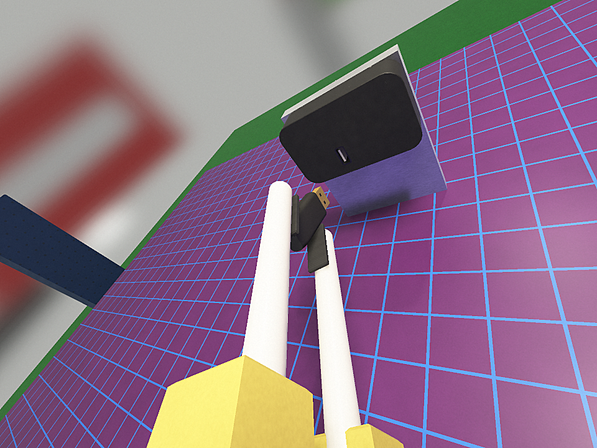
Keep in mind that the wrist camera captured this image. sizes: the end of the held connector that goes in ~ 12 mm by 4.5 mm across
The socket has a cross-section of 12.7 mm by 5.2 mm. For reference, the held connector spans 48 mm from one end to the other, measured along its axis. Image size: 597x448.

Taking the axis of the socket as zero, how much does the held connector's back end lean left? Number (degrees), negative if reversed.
11
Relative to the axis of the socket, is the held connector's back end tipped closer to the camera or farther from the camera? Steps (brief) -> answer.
Tip at (322, 195)
30 mm back along its center line: (304, 220)
If it were straight, that would be at (312, 232)
The difference has a component of 8.5 px closer to the camera
At about 1.24 px/mm, that's 8.5 / 1.24 = 6.9 mm
Its back end leans asin(6.9 / 30) = 13° that way, so its tip points farther from the camera
So: closer
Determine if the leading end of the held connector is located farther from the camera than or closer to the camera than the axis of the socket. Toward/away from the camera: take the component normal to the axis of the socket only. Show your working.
Tip at (322, 195), socket at (343, 155)
Gap along the axis ≈ 36.5 mm
Pushed straight in, it lands at (331, 161)
Its miss has a component of 7.5 px farther from the camera
Scale that way ≈ 1.25 px/mm
Offset = 7.5 / 1.25 = 6.0 mm
So: farther
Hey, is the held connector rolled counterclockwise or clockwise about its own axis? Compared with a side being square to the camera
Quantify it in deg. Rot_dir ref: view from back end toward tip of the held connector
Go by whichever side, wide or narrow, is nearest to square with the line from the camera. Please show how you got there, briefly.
Across its tip, its midline runs from (317, 187) to (327, 204)
Square to the camera, that would run from (314, 190) to (330, 201)
So it's rolled about 27° clockwise
So: clockwise, 27 degrees
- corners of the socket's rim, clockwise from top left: (335, 149), (342, 146), (350, 161), (344, 164)
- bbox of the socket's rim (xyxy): [335, 146, 350, 164]
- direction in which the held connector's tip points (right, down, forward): [0.38, -0.50, 0.78]
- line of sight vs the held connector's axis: 31 degrees
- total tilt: 17 degrees
